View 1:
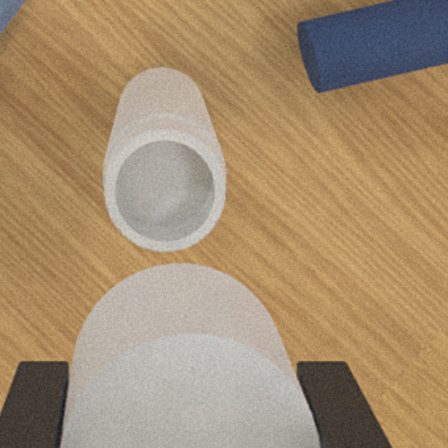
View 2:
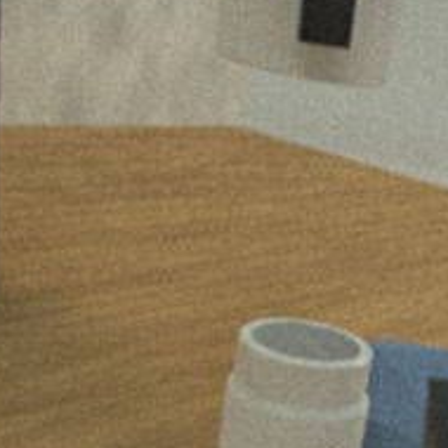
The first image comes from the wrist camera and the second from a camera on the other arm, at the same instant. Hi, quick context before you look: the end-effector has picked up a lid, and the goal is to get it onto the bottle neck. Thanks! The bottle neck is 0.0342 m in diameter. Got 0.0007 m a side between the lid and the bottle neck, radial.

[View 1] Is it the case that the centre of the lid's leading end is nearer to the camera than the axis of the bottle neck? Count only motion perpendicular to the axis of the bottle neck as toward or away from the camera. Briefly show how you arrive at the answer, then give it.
View 1: leading end at [178, 370], bottle neck at [164, 190]
View 2: leading end at [302, 66], bottle neck at [306, 340]
Let g be the gap along the axis, d the offset away from view 1's camera, and s the offset to the right in view 1
s ≈ 1.1 mm
In view 1 it looks 30.6 mm out along the axis: 0.33 g + 0.94 d - 0.01 s = 30.6
In view 2 it looks 58.5 mm out along the axis: 0.95 g - 0.06 d - 0.31 s = 58.5
Solving: g = 62.6 mm, d = 10.6 mm
So: no
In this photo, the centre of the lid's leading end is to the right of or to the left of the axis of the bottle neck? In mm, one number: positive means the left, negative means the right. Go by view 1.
-1.1
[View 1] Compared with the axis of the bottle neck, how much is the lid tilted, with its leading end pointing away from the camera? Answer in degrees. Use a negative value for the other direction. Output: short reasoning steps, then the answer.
If it were straight, the lid would be seen about 32° from end-on
It's seen about 32° from end-on
Its back end leans 32 - 32 = 0°
So: 0
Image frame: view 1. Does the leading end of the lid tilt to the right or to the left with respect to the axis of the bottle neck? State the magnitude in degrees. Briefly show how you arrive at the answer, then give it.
Leading end at [178, 370]
10 mm back along its center line: [183, 408]
If it were straight, that would be at [180, 408]
The difference has a component of 2.5 px to the right
At about 6.01 px/mm, that's 2.5 / 6.01 = 0.4 mm
Its back end leans asin(0.4 / 10) = 2° that way, so its leading end points to the left
So: left, 2 degrees
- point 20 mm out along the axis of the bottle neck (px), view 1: [166, 219]
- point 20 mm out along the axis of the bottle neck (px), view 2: [318, 263]
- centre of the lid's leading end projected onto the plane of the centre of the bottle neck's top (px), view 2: [265, 337]
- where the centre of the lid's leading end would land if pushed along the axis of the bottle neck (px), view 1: [170, 229]
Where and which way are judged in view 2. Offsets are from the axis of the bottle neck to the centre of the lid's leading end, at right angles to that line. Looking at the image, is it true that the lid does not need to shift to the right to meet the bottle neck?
No
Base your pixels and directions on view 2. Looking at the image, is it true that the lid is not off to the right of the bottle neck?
Yes
